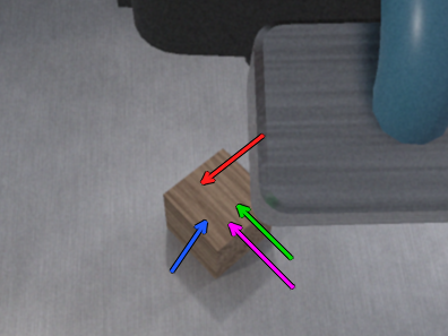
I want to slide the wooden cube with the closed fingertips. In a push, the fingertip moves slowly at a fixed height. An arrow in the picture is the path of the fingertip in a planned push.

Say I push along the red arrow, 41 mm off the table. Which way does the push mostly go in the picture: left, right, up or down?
left

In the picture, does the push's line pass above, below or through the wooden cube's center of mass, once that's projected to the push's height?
Above it

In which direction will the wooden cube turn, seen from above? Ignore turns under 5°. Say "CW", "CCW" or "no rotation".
CCW
